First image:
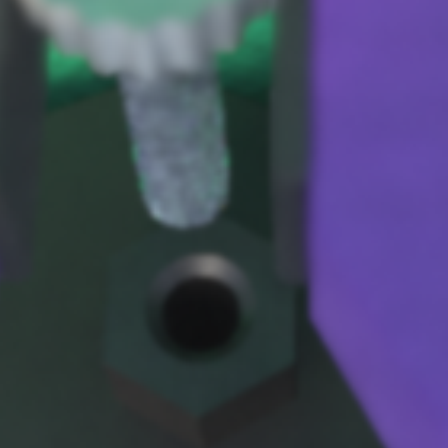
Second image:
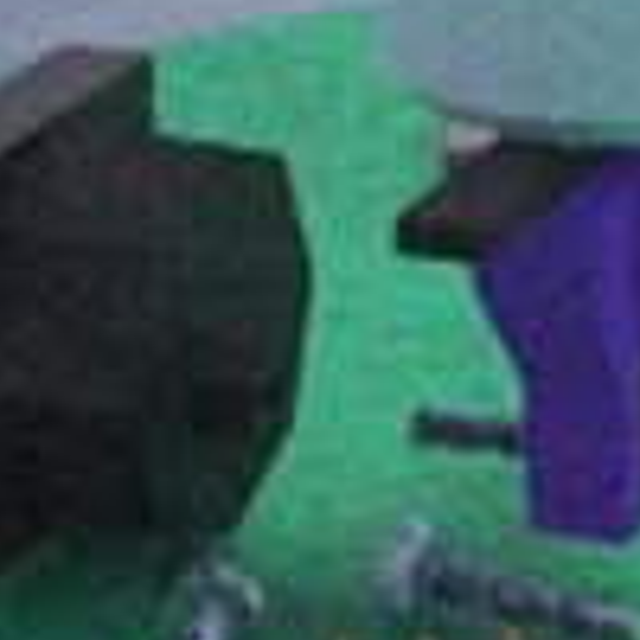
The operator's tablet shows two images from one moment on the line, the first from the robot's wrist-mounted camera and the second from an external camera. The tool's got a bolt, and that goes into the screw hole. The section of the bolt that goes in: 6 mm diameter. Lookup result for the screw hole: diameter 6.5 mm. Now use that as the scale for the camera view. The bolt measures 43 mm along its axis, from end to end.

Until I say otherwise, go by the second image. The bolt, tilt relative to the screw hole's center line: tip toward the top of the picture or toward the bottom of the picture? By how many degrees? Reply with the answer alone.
down, 2°
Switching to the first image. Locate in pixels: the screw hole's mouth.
[200, 308]
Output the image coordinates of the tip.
[186, 187]
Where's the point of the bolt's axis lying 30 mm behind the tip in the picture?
[157, 8]
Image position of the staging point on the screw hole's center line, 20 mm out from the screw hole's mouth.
[184, 218]
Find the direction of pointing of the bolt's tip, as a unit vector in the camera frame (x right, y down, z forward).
[-0.01, 0.46, 0.89]
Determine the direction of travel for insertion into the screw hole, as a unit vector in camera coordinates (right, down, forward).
[0.00, 0.50, 0.87]
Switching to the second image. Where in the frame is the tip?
[417, 426]
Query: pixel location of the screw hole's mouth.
[276, 396]
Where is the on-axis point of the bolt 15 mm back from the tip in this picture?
[510, 437]
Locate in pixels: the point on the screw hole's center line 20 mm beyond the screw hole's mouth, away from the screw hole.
[397, 415]
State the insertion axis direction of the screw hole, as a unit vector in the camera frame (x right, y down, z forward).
[-0.89, -0.08, 0.44]
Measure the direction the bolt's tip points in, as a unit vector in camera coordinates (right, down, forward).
[-0.89, -0.05, 0.46]
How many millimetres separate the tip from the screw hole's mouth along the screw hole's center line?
23 mm
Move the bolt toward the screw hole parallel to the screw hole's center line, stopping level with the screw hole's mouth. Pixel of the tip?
[275, 403]
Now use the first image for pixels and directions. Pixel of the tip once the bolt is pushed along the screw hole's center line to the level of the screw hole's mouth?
[204, 295]
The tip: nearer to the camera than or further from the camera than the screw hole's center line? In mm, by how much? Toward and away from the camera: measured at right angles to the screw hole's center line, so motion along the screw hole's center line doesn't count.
further, 1 mm
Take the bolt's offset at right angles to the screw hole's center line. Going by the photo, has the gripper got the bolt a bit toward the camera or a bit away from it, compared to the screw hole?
A bit away from the camera, 1 mm.
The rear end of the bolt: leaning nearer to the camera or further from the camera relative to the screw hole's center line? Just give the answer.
nearer
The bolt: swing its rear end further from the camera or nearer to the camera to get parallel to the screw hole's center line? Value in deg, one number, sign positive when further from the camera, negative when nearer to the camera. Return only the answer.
2
